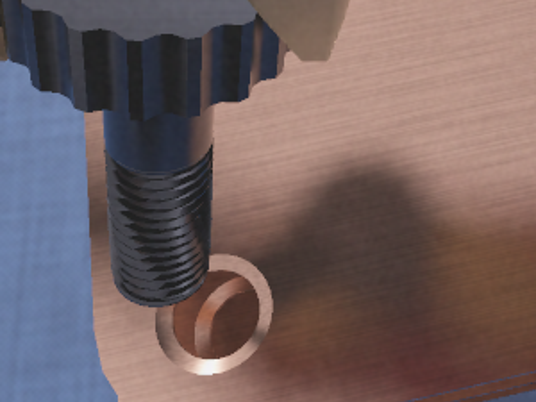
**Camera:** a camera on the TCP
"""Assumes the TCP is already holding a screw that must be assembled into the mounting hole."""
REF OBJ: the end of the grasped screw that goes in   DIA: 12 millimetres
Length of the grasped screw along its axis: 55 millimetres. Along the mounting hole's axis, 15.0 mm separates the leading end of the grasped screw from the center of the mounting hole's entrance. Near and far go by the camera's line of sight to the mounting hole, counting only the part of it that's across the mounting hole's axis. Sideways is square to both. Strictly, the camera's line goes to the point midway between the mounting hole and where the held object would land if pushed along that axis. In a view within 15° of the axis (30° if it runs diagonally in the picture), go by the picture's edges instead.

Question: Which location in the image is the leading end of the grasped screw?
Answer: (161, 269)
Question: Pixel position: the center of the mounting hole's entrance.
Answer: (213, 313)
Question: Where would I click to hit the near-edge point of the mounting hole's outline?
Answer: (251, 331)
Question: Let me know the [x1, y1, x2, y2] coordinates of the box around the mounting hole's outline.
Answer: [169, 268, 258, 358]
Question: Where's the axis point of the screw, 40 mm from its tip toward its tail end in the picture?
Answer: (158, 47)
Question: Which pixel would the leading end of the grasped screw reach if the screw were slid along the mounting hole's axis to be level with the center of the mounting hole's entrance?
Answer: (198, 288)
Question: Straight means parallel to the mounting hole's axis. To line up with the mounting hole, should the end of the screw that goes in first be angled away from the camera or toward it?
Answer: toward
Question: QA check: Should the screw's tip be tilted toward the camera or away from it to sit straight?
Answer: The tip should be tilted 2.9° toward the camera.
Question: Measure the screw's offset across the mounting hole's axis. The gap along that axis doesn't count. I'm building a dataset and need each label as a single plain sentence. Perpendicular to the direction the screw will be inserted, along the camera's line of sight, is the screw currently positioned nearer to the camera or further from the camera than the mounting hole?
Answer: It is positioned further from the camera.
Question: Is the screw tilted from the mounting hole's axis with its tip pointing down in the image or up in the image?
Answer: Down
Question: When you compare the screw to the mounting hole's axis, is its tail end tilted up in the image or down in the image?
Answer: Up
